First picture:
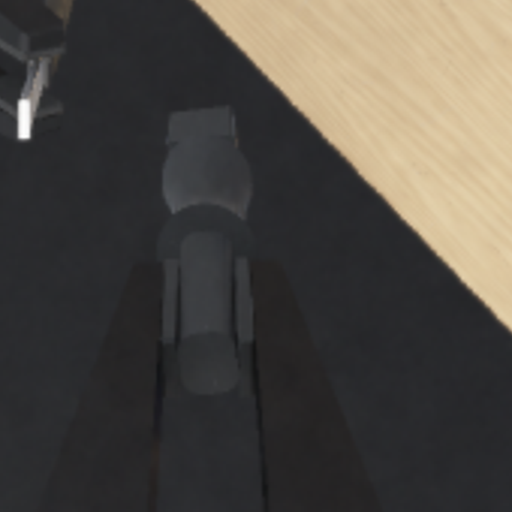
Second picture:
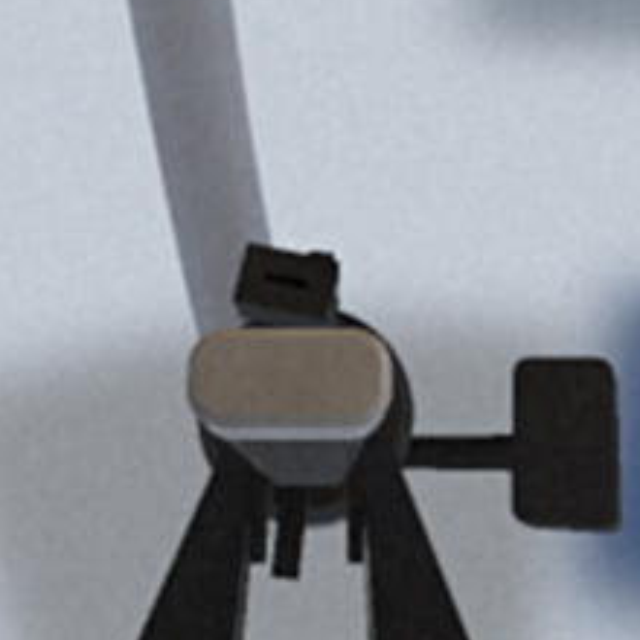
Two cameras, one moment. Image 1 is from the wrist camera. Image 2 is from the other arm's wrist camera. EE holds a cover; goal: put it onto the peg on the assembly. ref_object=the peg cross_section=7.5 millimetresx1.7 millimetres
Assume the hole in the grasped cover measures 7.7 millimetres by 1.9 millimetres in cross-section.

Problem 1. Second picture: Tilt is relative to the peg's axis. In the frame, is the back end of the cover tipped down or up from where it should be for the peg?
down

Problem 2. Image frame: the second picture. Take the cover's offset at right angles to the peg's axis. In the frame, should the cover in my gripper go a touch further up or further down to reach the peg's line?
down

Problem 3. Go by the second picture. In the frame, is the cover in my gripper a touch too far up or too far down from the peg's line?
up

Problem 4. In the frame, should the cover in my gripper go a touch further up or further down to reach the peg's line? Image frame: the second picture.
down

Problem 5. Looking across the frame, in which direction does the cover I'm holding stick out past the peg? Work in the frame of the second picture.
To the left.

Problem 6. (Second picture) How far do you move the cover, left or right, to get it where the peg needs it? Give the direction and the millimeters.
4 mm right

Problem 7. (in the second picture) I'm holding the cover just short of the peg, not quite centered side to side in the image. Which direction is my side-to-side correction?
Rightward.
